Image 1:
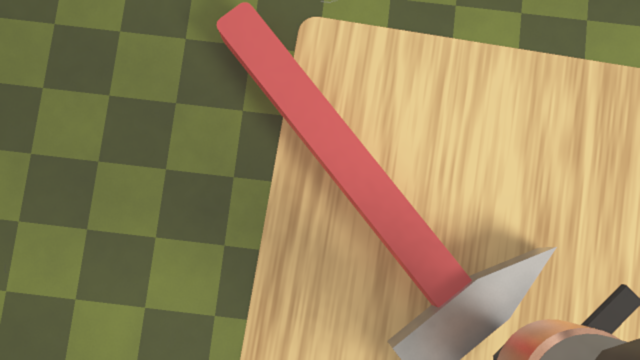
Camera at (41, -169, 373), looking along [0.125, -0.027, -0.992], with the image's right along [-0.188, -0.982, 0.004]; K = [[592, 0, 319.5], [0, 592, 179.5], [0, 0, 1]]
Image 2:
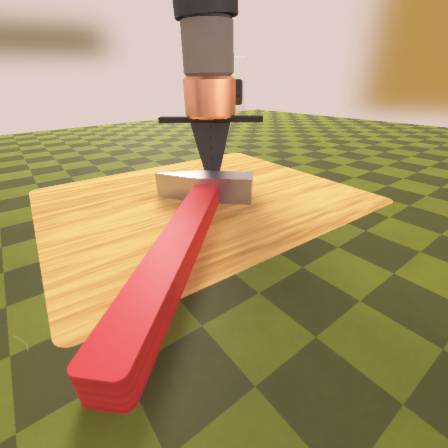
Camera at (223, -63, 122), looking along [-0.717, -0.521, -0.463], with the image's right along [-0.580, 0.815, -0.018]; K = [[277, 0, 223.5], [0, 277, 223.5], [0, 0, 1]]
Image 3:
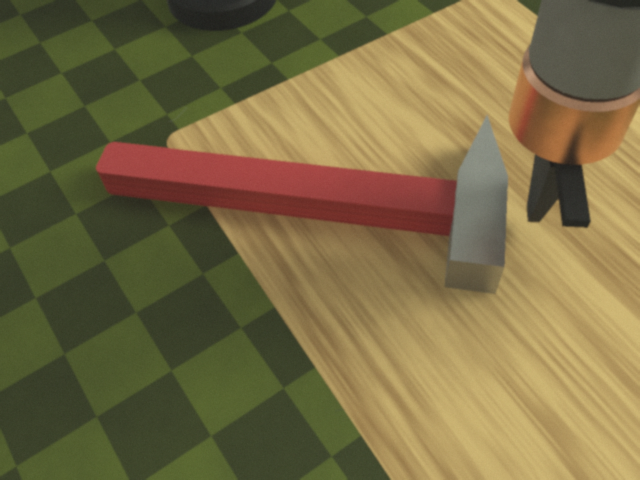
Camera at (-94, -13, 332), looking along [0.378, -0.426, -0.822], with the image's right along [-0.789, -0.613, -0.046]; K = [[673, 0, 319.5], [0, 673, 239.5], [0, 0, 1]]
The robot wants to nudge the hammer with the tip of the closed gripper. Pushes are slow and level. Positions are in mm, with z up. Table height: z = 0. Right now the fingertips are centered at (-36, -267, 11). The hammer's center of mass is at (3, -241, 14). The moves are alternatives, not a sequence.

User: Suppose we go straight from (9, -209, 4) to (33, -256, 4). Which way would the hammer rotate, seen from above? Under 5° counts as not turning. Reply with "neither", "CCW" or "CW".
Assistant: CW

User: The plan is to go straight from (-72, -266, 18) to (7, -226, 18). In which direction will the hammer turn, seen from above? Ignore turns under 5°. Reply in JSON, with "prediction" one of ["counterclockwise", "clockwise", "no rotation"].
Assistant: {"prediction": "clockwise"}

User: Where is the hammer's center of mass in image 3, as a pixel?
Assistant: (452, 209)

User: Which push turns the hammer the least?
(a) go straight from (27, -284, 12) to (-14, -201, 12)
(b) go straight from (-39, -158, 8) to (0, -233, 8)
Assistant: (b)

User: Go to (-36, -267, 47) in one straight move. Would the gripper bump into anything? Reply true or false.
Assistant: false

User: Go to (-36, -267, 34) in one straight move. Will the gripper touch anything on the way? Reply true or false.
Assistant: false

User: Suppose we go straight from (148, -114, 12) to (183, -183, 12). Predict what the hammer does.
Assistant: It slides, and turns clockwise by about 15° (seen from above).

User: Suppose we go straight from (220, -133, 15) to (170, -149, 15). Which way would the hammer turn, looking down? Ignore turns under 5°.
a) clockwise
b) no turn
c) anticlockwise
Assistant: b

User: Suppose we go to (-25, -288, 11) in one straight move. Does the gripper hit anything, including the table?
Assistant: No
